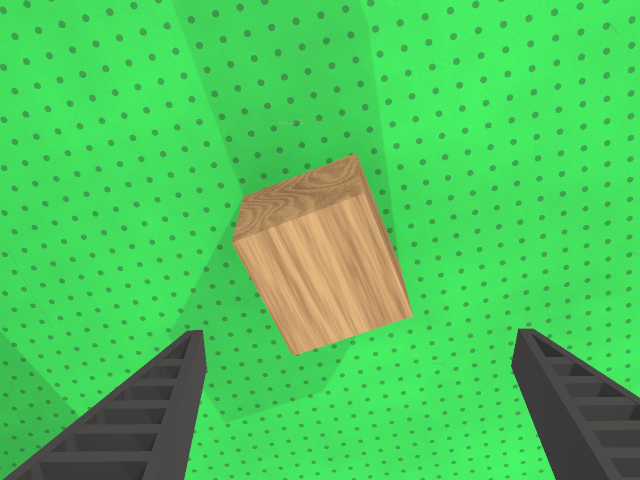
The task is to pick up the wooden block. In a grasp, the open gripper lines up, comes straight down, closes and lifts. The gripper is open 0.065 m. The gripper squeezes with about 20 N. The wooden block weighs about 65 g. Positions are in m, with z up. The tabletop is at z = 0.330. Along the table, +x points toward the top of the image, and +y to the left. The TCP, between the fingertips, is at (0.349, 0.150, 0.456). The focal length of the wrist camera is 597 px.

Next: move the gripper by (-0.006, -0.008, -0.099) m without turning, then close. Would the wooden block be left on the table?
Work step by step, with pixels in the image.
Open fingertips: (270, 189) and (450, 189)
Their height above the table: 0.027 m
Way in: clear.
The fingers overlap it by 0.014 m from their tips.
They only catch its edge, so the first finger pushes it aside.
Answer: Yes

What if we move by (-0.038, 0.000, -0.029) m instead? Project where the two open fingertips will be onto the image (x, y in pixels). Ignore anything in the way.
(233, 391) and (463, 389)

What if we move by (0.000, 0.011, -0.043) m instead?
(187, 251) and (425, 250)

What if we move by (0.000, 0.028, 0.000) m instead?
(71, 350) and (382, 348)

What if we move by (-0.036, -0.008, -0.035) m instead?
(263, 372) and (487, 370)
